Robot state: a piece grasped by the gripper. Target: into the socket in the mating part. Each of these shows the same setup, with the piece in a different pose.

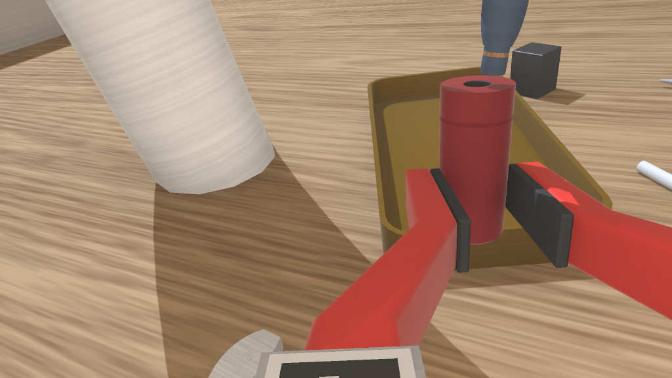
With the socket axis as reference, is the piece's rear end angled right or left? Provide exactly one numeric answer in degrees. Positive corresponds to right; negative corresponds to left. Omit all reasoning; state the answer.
6

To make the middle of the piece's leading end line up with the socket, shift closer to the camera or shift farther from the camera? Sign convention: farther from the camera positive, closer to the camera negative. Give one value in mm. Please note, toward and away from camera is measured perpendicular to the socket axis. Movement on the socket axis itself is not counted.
2

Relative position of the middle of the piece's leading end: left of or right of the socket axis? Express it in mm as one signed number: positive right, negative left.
3

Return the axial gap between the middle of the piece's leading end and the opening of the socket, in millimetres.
3

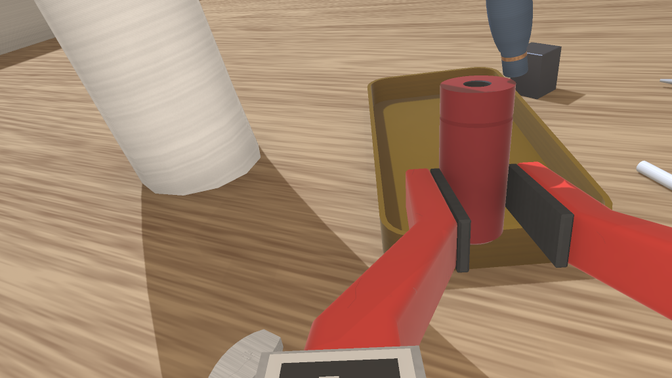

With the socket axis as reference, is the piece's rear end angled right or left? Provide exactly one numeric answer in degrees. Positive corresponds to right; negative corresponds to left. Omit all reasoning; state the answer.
-9

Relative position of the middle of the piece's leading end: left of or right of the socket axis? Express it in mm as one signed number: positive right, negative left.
8

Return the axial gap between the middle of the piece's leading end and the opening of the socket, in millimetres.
2

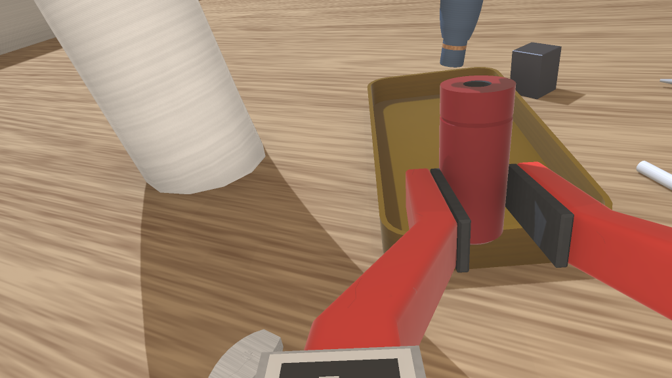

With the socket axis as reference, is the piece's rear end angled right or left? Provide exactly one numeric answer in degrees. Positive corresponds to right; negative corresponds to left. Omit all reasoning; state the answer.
8

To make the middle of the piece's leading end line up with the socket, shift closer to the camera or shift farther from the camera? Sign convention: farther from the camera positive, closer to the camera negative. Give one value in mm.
-1

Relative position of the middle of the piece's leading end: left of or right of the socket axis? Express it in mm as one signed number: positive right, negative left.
-6

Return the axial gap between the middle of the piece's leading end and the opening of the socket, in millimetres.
4

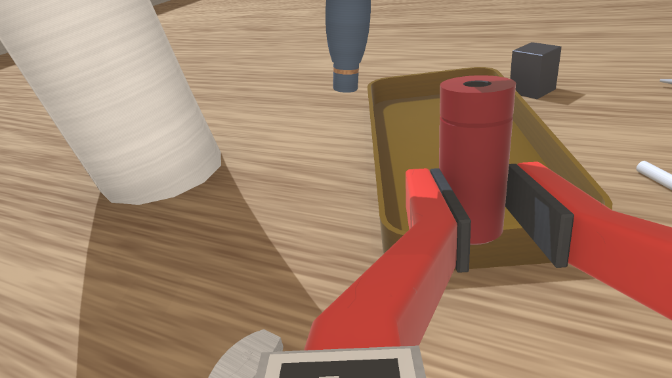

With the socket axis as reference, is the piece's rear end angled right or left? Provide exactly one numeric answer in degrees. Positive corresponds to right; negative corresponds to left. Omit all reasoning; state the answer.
7

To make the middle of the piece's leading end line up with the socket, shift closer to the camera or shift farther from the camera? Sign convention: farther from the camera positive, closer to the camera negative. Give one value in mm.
11

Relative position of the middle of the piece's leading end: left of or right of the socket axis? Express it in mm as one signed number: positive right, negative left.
-29

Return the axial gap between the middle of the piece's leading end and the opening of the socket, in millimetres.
3

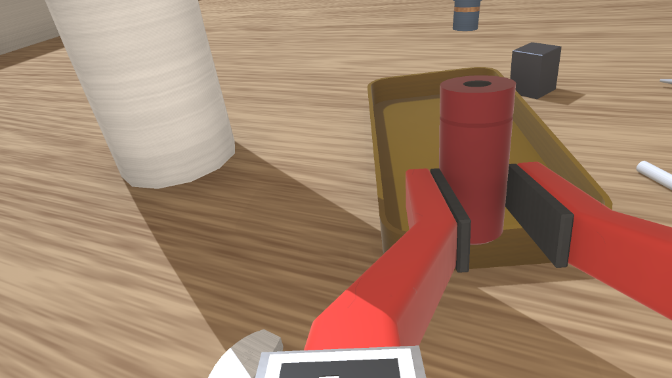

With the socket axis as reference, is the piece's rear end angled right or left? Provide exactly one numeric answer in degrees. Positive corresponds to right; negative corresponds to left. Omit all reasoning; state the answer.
3

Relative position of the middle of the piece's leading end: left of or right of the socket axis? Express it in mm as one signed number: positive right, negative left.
-3

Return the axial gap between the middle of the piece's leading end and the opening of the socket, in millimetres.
12
